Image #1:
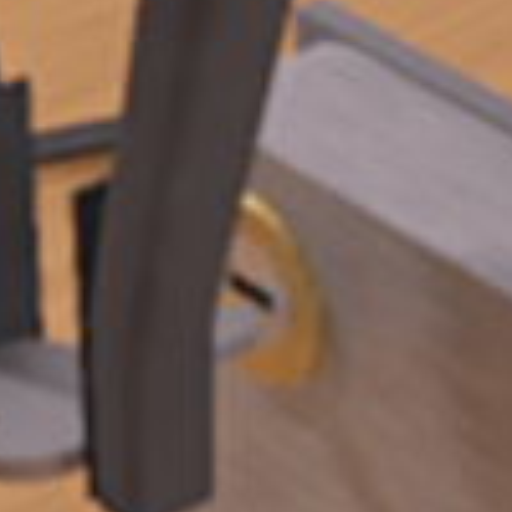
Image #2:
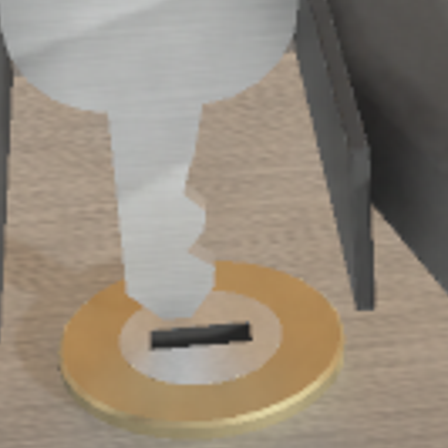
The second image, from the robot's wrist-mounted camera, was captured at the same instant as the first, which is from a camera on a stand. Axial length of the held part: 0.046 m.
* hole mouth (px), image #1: (251,292)
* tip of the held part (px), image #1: (253,318)
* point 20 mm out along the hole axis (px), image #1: (121,345)
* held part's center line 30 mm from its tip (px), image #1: (55,400)
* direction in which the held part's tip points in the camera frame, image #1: [0.81, -0.30, 0.51]
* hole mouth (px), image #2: (200,336)
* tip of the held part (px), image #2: (176,310)
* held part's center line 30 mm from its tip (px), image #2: (149,10)
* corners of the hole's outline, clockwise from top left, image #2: (149,330), (249,321), (252,341), (150,350)
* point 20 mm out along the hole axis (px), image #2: (183,140)
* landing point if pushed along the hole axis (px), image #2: (177,322)
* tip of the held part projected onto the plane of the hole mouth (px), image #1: (261,315)
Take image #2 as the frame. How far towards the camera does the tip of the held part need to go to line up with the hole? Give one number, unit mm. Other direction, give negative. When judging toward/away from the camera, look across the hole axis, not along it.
2.4
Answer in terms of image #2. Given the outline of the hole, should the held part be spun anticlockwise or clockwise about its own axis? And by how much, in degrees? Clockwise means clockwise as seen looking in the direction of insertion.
0 degrees
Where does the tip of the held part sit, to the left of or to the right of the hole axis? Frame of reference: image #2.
left
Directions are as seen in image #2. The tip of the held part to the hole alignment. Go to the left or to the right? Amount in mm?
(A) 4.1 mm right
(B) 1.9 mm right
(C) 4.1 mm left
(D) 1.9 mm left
B
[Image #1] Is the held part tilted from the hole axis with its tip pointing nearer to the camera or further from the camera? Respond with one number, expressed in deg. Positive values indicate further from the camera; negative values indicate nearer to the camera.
0
